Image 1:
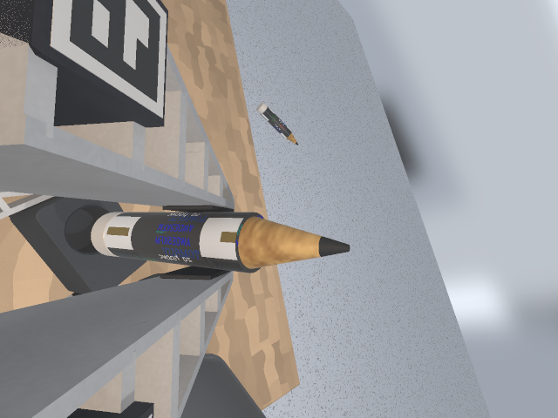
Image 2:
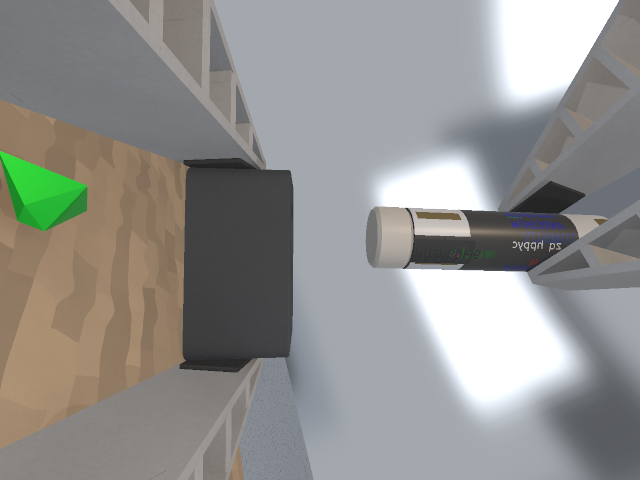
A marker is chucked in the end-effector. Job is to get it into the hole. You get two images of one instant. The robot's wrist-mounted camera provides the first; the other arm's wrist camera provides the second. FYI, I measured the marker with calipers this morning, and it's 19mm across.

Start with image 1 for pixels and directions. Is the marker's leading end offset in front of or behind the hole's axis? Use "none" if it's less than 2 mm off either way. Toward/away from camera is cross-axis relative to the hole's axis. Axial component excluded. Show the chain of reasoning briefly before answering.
Image 1: leading end at (113, 233), hole at (94, 229)
Image 2: leading end at (371, 237), hole at (291, 240)
Let g be the gap along the axis, d the offset away from image 1's camera, and s the offset downward in image 1
s ≈ 1.9 mm
In image 1 it looks 6.9 mm out along the axis: 0.46 g + 0.89 d - 0.01 s = 6.9
In image 2 it looks 24.2 mm out along the axis: 1.0 g + 0.03 d - 0.02 s = 24.2
Solving: g = 24.4 mm, d = -4.8 mm
=> In front
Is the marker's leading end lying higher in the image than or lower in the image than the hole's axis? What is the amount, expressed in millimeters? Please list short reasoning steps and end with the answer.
Leading end at (113, 233), hole at (94, 229)
Gap along the axis ≈ 24.4 mm
Pushed straight in, it lands at (83, 233)
Its miss has a component of 3.9 px toward the bottom of the picture
Scale that way ≈ 2.07 px/mm
Offset = 3.9 / 2.07 = 1.9 mm
=> 1.9 mm lower
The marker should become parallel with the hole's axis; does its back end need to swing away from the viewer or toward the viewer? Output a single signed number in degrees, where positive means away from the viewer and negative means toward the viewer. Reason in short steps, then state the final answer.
If it were straight, the marker would be seen about 30° from end-on
It's seen about 31° from end-on
Its back end leans 31 - 30 = 1° away from the viewer, so its leading end points toward the viewer
=> -1
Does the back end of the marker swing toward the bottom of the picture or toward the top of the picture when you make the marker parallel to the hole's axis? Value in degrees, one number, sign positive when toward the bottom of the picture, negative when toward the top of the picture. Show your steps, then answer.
Leading end at (113, 233)
50 mm back along its center line: (198, 238)
If it were straight, that would be at (197, 235)
The difference has a component of 3.5 px toward the bottom of the picture
At about 2.85 px/mm, that's 3.5 / 2.85 = 1.2 mm
Its back end leans asin(1.2 / 50) = 1° that way, so its leading end points toward the top of the picture
=> -1
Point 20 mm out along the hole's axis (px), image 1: (118, 229)
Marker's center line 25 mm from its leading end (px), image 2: (449, 239)
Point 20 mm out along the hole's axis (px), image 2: (354, 241)
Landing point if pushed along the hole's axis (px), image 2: (291, 236)
